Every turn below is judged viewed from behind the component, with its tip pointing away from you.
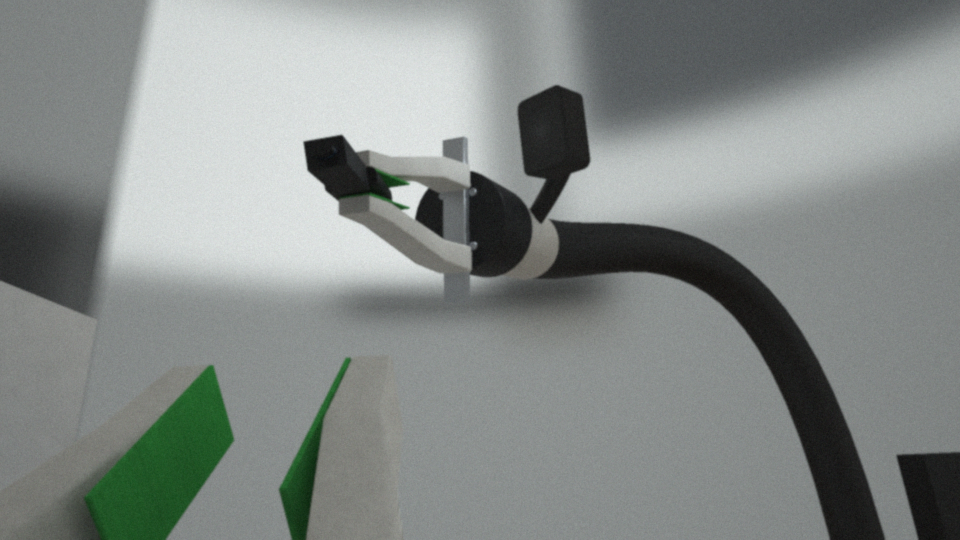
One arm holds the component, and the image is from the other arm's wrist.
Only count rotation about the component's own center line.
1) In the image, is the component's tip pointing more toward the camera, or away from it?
toward
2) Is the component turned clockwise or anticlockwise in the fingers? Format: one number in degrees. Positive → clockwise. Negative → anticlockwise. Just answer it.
9
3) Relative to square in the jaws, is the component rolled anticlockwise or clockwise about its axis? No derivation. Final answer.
clockwise
